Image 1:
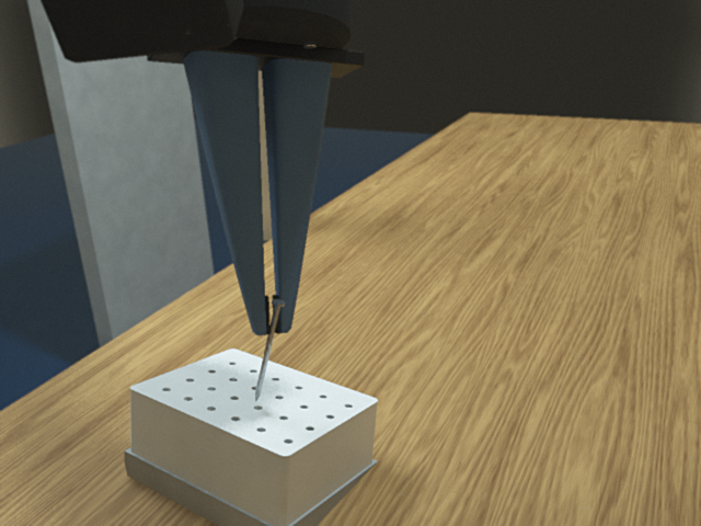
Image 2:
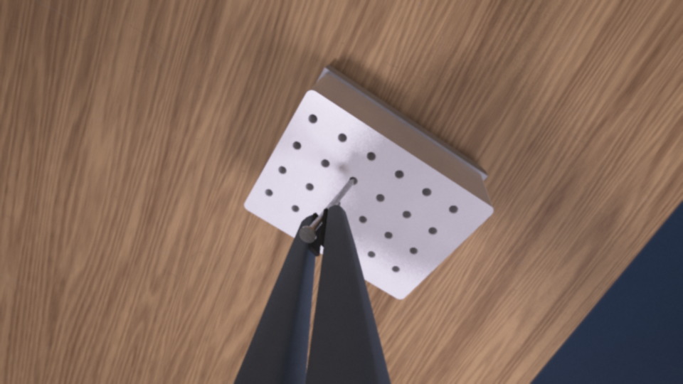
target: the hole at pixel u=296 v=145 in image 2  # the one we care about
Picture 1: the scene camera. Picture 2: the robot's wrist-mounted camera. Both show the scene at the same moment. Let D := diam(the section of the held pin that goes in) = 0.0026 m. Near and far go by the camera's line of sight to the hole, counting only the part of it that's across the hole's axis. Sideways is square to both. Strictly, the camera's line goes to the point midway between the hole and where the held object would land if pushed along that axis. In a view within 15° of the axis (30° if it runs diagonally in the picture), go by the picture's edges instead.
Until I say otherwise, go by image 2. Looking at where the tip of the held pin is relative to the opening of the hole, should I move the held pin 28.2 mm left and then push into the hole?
No. Swing the held pin's back end 11° right, pivoting on its tip. Then make that move, and slide it straight in.
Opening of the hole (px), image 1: (310, 428)
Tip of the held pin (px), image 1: (255, 401)
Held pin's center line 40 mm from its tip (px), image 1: (274, 319)
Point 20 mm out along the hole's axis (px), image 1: (312, 384)
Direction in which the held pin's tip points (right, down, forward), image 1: [-0.24, 0.92, 0.31]
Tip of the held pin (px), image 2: (353, 179)
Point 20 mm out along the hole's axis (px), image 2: (282, 165)
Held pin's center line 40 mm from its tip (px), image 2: (317, 223)
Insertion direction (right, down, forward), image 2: [0.17, -0.48, 0.86]
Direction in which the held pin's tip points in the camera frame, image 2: [0.33, -0.39, 0.86]
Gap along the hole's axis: 4.0 mm
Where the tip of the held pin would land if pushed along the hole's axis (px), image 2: (354, 175)
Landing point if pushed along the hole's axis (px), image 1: (255, 410)
